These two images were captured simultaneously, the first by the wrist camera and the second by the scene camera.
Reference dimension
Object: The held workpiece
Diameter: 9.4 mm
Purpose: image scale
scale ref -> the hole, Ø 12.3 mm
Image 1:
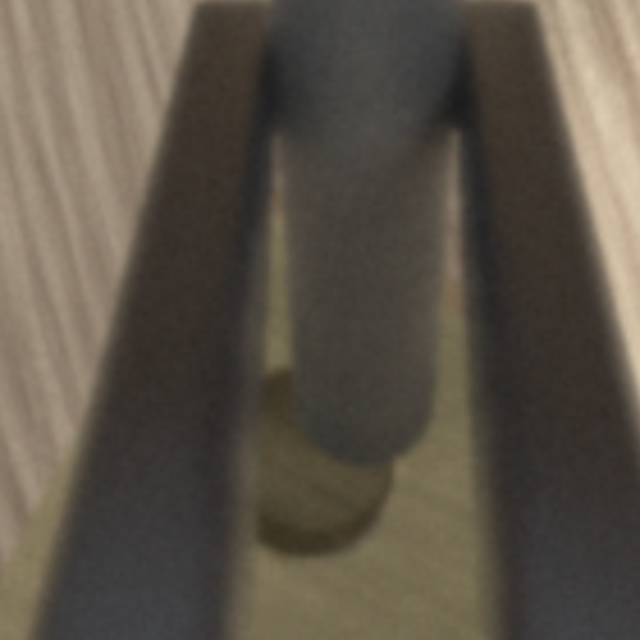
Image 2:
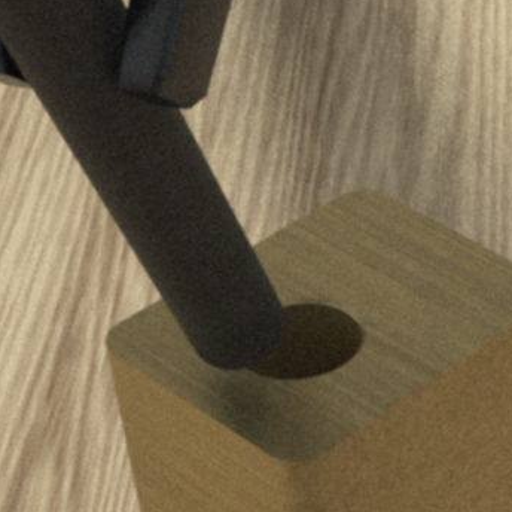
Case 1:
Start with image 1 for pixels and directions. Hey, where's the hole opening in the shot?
(305, 462)
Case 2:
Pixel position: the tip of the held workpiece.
(364, 404)
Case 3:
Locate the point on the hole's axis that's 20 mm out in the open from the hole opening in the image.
(296, 490)
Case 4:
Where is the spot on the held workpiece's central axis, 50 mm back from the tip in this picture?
(365, 33)
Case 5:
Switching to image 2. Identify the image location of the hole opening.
(299, 337)
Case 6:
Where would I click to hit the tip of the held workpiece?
(242, 333)
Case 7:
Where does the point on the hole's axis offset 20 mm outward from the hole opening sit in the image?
(276, 169)
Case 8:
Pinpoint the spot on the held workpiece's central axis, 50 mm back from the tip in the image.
(63, 21)
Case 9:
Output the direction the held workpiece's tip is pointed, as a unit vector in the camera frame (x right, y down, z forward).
[0.10, 0.51, 0.85]
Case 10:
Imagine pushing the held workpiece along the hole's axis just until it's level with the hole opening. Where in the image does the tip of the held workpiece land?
(245, 355)
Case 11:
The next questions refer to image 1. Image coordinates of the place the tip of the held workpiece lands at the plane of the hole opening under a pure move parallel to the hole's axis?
(364, 402)
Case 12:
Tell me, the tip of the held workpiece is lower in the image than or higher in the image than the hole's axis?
higher
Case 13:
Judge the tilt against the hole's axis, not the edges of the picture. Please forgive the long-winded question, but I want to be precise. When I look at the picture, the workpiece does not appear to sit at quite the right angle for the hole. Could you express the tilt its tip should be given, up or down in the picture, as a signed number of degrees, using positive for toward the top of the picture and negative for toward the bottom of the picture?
+24°
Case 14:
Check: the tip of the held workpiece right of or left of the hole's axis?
right
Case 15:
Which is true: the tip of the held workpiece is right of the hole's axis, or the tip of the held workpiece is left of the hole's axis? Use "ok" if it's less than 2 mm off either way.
right
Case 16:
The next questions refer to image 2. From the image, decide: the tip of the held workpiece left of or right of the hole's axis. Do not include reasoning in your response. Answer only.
left
